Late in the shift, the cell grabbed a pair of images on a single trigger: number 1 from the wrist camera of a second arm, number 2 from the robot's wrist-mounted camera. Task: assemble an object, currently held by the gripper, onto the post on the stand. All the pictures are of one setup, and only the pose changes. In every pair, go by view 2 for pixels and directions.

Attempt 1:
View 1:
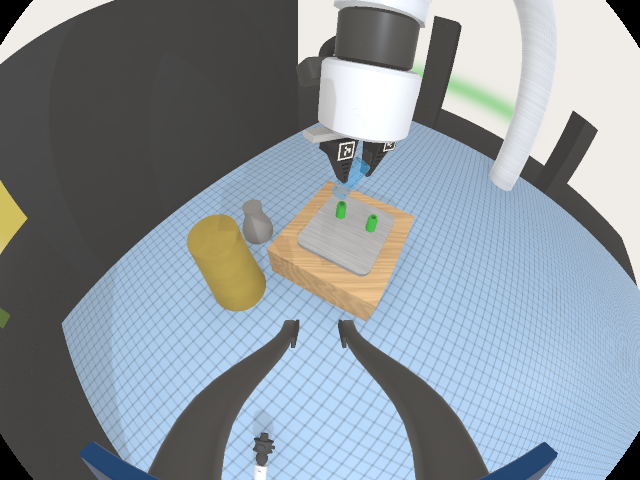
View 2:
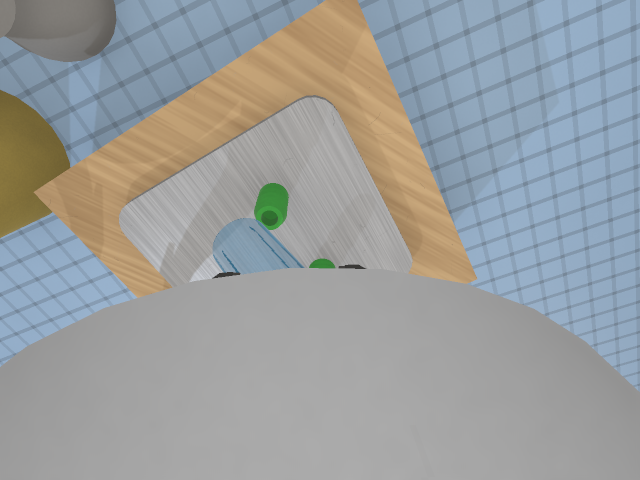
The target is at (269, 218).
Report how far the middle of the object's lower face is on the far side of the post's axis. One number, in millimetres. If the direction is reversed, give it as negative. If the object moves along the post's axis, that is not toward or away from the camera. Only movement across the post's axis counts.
2.4
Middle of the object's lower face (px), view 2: (240, 243)
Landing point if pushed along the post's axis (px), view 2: (248, 219)

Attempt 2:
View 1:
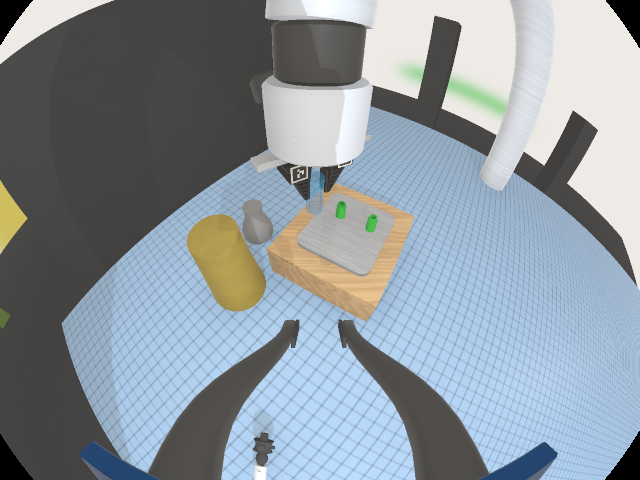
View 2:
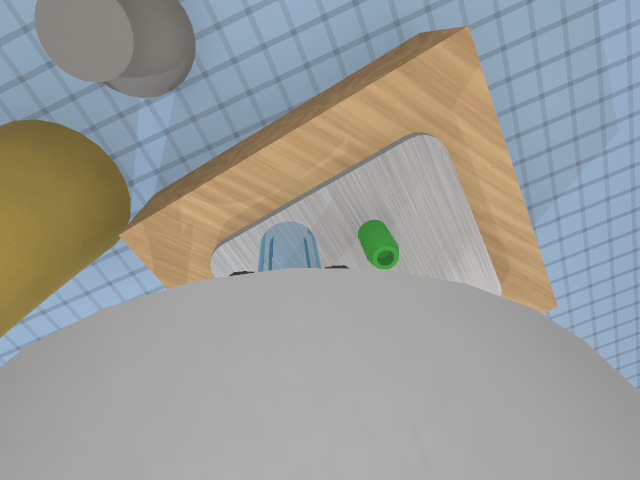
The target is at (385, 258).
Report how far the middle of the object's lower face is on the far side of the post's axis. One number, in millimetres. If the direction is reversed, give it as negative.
-14.2
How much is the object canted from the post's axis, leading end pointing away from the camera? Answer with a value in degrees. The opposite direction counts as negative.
0
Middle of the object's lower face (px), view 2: (288, 247)
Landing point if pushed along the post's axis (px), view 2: (288, 245)

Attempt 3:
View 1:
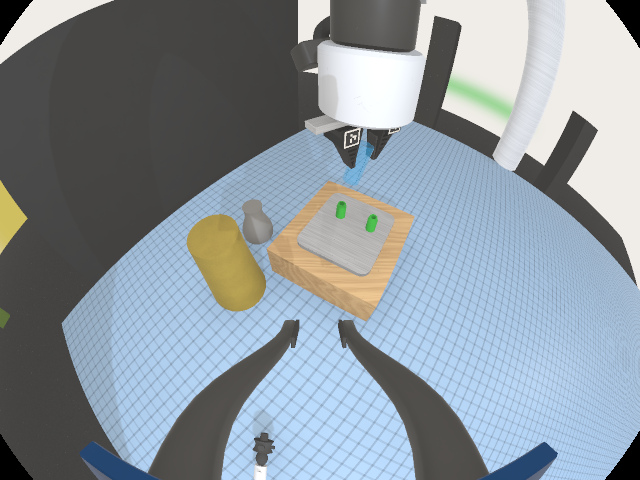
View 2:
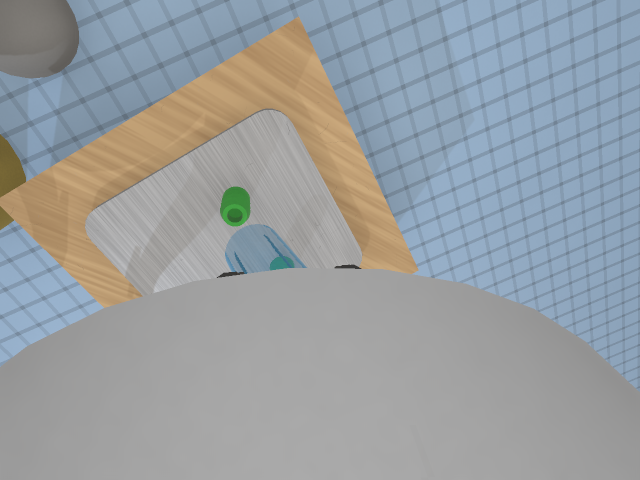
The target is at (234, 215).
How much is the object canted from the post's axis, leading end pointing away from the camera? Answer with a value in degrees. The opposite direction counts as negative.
0
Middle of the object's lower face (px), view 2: (253, 250)
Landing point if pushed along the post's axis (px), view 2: (252, 215)

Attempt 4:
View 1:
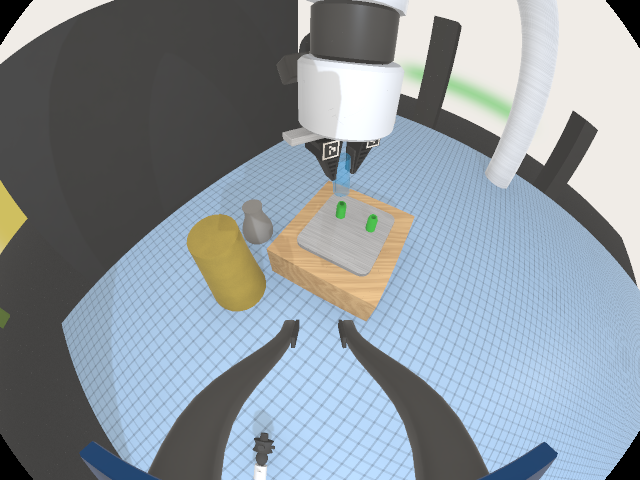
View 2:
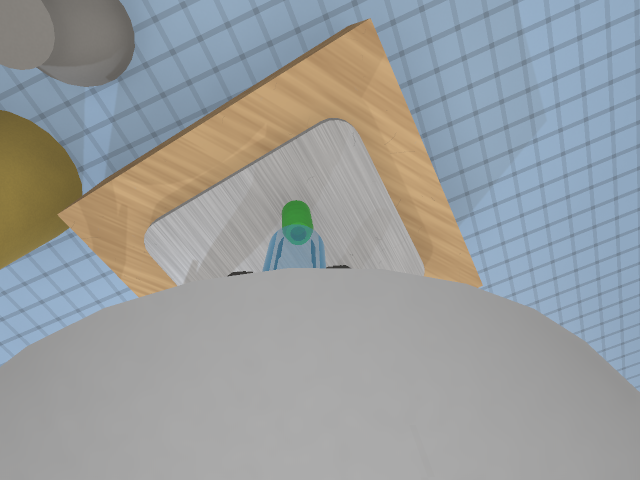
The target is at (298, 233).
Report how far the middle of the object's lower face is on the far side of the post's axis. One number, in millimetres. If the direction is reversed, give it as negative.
-2.2
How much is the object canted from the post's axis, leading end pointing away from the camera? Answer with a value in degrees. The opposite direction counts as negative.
4
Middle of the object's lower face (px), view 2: (296, 250)
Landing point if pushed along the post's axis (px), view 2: (294, 228)
